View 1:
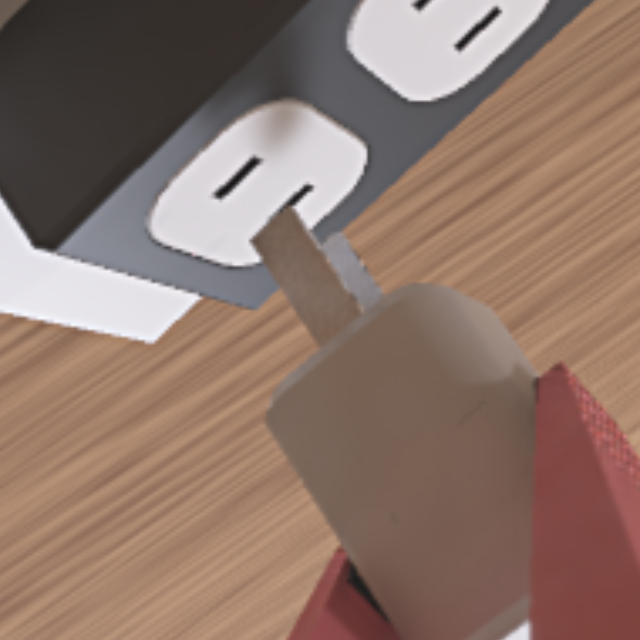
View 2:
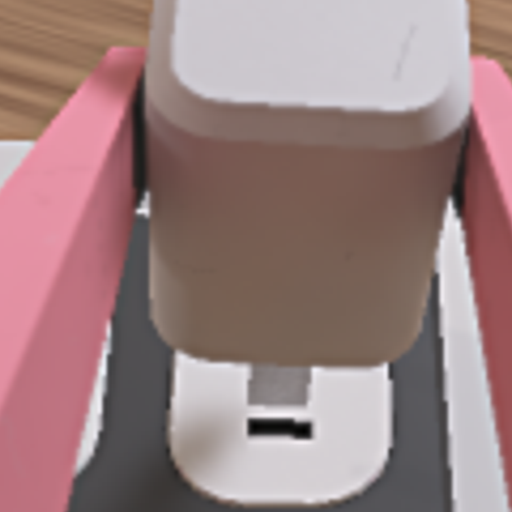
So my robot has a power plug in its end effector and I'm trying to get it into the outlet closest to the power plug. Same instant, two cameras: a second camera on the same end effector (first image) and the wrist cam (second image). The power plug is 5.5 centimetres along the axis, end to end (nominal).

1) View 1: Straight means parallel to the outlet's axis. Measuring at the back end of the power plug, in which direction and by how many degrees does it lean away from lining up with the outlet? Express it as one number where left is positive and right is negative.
+2°
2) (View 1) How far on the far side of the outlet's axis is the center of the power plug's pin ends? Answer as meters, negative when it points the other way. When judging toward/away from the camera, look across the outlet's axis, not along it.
-0.0011
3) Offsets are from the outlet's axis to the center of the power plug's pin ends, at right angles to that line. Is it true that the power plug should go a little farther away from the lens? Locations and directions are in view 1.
Yes
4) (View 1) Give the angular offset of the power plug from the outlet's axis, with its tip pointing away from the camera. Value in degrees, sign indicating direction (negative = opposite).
-1
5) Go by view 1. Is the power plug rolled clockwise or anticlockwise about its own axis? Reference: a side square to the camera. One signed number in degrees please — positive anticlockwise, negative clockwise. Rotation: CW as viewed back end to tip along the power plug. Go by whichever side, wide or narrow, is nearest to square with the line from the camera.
16
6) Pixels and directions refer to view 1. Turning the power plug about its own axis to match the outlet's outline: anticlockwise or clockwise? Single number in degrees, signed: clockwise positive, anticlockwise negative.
-1
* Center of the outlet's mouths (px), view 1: (265, 191)
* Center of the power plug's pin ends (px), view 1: (296, 234)
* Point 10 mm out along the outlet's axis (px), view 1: (309, 252)
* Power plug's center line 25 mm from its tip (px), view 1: (408, 400)
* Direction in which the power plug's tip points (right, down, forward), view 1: [-0.55, -0.80, 0.22]
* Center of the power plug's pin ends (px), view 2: (279, 349)
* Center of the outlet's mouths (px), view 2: (281, 376)
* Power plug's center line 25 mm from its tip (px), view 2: (292, 211)
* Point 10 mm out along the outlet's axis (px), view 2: (282, 329)
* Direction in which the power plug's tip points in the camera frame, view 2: [-0.08, 0.68, 0.73]
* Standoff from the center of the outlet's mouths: 0.0076 m
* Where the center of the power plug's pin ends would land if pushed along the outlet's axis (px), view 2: (278, 385)
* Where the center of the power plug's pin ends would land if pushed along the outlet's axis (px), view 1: (262, 187)
